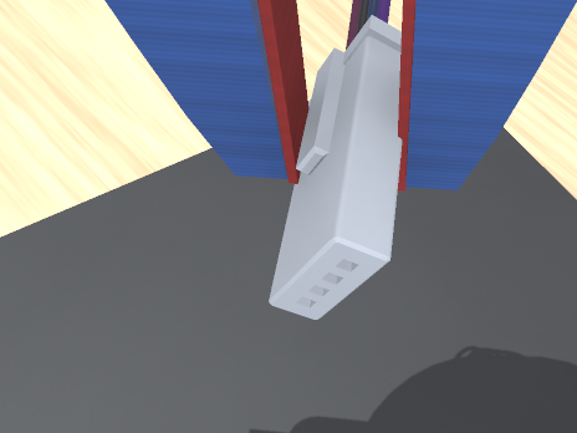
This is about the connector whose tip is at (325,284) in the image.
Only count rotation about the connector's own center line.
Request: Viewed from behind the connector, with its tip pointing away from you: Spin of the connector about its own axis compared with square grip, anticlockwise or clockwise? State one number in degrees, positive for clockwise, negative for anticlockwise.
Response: -30
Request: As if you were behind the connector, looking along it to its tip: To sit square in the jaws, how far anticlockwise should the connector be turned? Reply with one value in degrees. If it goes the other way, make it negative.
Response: -30
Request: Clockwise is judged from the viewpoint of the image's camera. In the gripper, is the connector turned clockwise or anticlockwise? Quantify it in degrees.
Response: Clockwise, 30°
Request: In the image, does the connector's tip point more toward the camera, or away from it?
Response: Toward
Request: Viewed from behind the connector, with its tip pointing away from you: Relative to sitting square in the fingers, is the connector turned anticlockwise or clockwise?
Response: Anticlockwise
